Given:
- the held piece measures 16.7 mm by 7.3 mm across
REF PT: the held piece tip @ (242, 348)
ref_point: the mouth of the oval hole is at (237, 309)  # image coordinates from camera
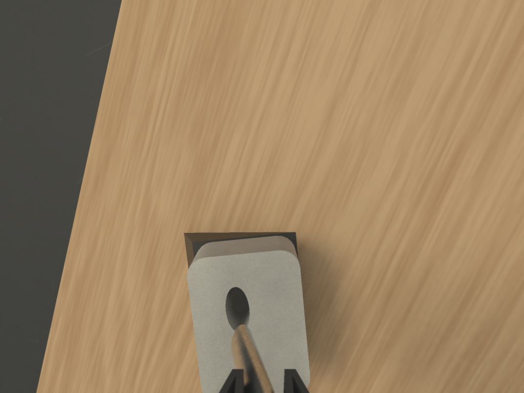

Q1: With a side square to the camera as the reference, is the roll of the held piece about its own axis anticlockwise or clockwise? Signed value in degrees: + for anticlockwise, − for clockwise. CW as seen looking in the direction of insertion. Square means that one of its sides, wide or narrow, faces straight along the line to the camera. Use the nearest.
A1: -16

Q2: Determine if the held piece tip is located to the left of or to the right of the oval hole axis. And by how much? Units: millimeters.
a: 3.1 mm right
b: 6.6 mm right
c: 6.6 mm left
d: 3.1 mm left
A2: a

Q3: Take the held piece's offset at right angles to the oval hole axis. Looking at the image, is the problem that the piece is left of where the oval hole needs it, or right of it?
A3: It's right of it.

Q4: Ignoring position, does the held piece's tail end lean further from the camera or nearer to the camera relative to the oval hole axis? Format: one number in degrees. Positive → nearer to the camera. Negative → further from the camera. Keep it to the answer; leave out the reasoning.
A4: -1

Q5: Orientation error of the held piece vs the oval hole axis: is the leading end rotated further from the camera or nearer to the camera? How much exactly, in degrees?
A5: nearer, 1°

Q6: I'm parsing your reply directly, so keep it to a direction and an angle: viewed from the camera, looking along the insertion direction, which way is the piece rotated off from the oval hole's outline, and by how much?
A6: clockwise 6°

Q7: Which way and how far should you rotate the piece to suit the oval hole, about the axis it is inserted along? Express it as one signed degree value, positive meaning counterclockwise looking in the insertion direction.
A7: +6°

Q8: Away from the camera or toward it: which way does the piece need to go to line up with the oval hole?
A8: away

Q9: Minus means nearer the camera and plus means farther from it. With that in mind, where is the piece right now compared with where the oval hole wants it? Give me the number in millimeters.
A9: -2.6 mm

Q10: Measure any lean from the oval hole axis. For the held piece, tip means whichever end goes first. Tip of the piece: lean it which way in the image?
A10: Right

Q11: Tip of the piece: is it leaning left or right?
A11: Left.
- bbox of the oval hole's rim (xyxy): [225, 287, 249, 332]
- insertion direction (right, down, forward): [0.00, -0.14, 0.99]
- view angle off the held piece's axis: 31°
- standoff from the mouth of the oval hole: 35.7 mm
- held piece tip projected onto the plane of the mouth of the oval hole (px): (246, 304)
